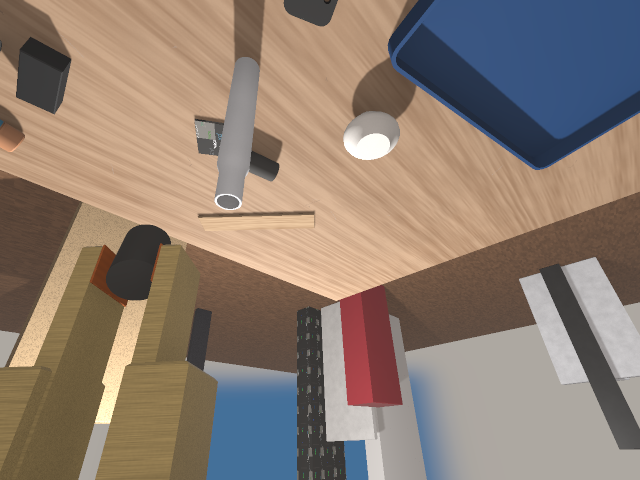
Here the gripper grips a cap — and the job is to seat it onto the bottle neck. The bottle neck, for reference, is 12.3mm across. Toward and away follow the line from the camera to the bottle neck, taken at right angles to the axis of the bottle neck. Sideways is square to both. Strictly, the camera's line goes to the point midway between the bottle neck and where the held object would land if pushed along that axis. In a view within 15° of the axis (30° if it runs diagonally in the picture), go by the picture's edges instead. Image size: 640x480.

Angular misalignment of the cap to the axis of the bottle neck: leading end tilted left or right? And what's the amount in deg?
Left, 1.5°
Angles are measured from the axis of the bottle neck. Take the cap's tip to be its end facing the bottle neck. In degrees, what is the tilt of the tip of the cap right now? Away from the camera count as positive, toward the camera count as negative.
+31.1°
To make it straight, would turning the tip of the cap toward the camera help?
Yes
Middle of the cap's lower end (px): [148, 242]
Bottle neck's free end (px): [228, 202]
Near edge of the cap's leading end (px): [151, 224]
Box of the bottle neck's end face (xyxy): [214, 193, 241, 210]
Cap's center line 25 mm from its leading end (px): [135, 278]
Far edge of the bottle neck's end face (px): [225, 209]
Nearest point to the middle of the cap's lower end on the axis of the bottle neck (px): [221, 246]
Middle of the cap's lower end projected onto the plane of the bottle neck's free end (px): [161, 197]
